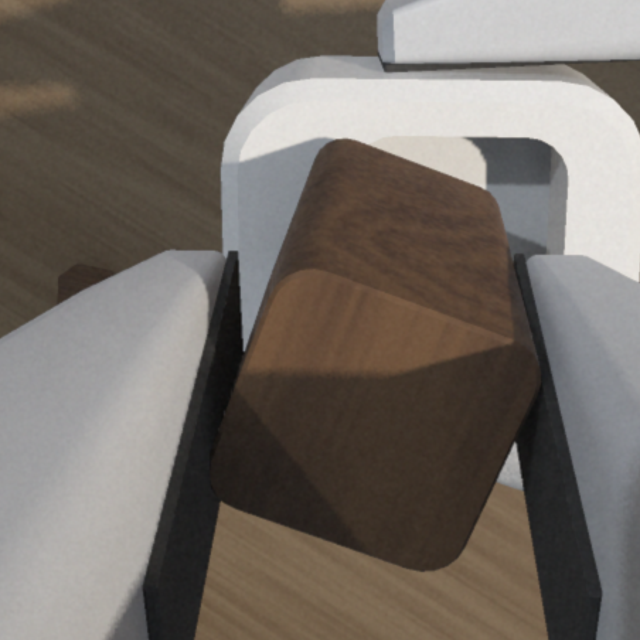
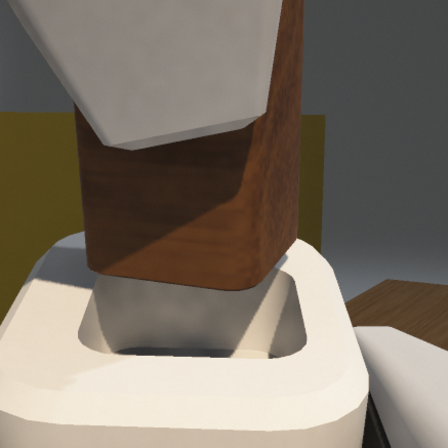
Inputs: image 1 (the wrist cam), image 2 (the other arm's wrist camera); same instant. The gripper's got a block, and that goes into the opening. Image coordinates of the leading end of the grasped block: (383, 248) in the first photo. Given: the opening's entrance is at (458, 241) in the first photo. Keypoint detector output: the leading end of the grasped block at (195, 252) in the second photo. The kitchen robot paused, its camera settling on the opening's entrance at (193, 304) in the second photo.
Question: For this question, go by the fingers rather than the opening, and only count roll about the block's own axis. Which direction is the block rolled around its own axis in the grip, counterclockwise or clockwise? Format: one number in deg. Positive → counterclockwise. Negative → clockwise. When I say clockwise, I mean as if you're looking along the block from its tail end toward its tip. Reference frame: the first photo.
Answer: -20
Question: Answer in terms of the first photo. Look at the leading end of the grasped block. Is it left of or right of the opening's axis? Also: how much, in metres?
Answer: left, 0.0066 m
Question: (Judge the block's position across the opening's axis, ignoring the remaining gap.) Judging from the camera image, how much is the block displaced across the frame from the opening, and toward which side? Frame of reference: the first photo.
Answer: 6.6 mm toward the left
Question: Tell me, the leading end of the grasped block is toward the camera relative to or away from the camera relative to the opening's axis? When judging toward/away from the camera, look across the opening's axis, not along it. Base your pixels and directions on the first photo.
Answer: toward
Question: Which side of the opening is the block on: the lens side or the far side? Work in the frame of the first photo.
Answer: the lens side
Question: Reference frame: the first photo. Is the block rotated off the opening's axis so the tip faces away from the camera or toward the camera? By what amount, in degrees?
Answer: toward, 2 degrees
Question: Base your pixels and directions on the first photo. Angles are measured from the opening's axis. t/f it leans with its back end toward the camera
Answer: false
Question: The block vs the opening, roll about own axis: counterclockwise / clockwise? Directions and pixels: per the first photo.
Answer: clockwise
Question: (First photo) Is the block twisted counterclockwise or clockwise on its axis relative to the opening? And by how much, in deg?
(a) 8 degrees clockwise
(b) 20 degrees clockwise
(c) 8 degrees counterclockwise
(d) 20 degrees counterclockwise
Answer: b
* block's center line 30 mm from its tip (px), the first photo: (370, 421)
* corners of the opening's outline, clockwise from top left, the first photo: (351, 135), (570, 137), (559, 341), (350, 339)
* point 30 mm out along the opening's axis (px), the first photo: (492, 388)
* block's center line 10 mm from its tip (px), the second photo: (193, 149)
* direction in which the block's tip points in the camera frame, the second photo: [0.03, 0.92, 0.39]
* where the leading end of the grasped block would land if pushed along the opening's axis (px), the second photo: (195, 275)
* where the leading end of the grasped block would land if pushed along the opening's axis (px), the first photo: (383, 240)
